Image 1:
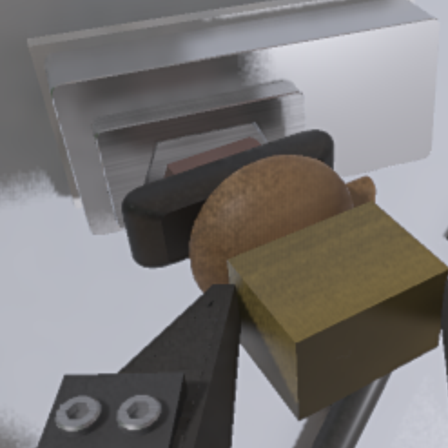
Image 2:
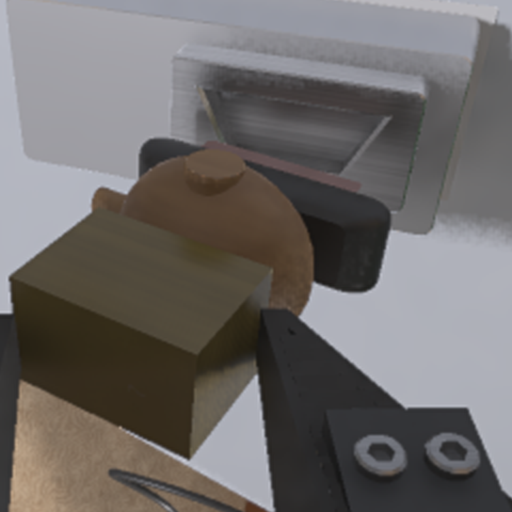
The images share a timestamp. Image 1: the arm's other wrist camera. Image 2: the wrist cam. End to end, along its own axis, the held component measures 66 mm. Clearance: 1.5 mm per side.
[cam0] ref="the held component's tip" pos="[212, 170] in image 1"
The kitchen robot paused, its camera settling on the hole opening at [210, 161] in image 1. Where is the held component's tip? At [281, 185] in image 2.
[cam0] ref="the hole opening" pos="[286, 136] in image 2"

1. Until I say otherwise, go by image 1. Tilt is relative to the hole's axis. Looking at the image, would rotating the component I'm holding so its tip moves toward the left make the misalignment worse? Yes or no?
Yes
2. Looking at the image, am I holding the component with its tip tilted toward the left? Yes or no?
Yes
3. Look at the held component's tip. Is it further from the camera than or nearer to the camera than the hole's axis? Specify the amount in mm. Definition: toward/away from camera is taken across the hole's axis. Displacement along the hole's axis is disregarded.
Nearer, 4.9 mm
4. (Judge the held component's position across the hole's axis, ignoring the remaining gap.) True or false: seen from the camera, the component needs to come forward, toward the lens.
False
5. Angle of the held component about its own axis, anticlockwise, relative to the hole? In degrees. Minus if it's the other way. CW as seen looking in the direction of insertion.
0
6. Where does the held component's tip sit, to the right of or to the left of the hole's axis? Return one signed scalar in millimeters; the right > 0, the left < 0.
-0.8
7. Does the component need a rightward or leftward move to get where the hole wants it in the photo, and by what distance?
Rightward, 0.8 mm
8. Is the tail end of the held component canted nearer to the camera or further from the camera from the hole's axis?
Further
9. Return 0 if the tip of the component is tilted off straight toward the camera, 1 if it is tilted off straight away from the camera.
0
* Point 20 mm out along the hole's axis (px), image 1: [232, 200]
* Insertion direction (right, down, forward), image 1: [-0.38, -0.56, 0.74]
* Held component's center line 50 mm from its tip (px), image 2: [154, 312]
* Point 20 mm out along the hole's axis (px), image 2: [262, 185]
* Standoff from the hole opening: 12.1 mm
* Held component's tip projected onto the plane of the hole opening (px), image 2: [294, 156]
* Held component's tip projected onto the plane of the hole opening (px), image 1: [200, 147]
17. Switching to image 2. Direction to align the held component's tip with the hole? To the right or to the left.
Left
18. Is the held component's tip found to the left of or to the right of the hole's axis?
Right
